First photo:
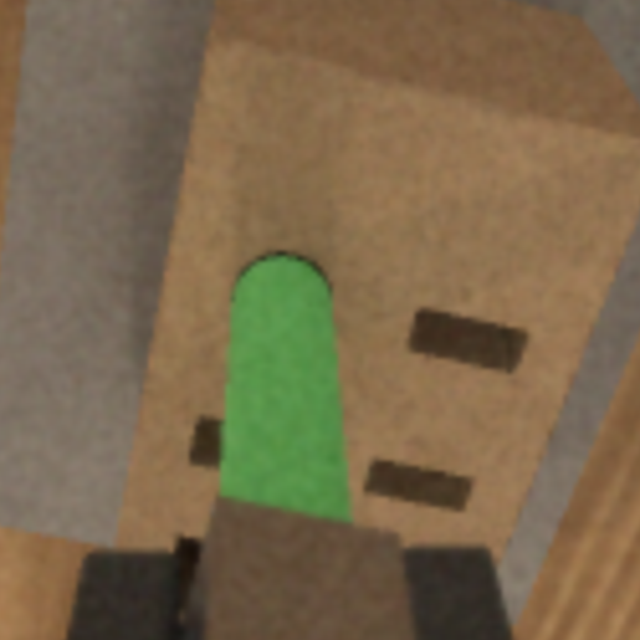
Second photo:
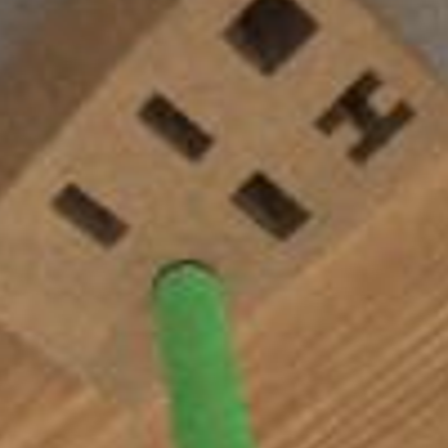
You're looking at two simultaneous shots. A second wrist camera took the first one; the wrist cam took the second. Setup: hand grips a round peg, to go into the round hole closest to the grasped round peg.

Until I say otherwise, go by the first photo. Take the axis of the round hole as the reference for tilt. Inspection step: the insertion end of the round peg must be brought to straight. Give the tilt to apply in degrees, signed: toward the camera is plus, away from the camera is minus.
2°
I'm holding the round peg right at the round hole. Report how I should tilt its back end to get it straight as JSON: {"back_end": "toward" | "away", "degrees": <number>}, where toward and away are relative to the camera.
{"back_end": "away", "degrees": 2}
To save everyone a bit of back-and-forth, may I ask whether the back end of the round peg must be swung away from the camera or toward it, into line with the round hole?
Away
